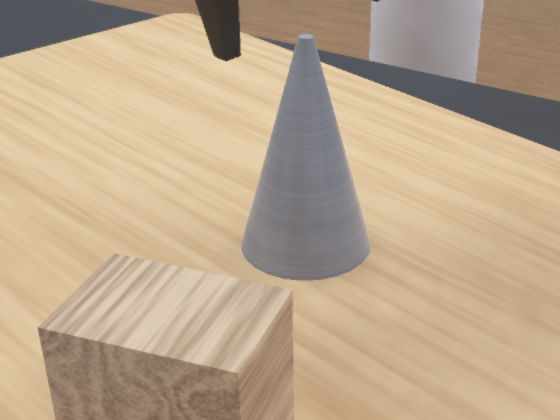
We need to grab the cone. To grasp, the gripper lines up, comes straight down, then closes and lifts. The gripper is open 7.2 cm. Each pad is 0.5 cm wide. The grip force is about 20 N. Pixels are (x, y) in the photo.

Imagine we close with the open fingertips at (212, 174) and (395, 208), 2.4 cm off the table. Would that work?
Yes
